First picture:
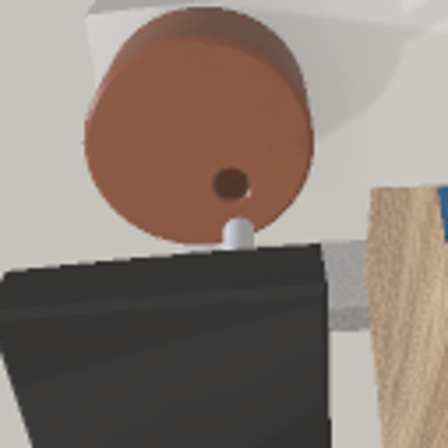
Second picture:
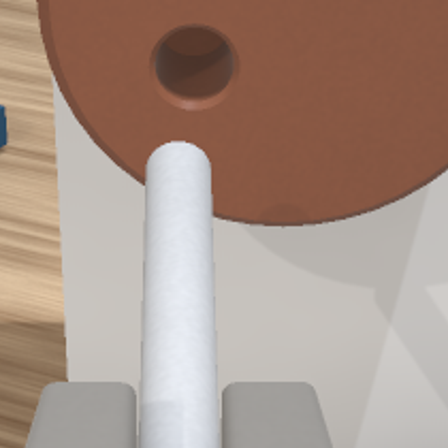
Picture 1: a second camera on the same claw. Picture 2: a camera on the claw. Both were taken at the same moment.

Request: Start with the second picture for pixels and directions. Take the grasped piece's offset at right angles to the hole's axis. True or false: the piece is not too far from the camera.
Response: False
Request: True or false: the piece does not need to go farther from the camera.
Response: True
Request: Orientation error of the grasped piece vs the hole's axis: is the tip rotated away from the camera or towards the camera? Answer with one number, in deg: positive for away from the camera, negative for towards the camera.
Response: -1
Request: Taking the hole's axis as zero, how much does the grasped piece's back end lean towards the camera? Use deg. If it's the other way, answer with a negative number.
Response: -1
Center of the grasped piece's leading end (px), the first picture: (239, 230)
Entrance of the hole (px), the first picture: (231, 185)
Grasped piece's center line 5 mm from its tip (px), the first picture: (239, 241)
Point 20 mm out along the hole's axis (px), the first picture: (229, 224)
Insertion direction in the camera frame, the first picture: [0.01, -0.65, 0.76]
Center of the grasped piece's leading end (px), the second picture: (178, 171)
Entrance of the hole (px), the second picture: (194, 67)
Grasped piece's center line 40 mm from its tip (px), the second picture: (178, 403)
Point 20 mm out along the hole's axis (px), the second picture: (195, 151)
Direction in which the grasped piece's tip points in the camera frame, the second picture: [-0.01, -0.65, 0.76]
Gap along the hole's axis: 20.3 mm
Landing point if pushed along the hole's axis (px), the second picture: (178, 84)
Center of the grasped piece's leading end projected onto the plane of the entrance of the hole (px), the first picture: (240, 191)
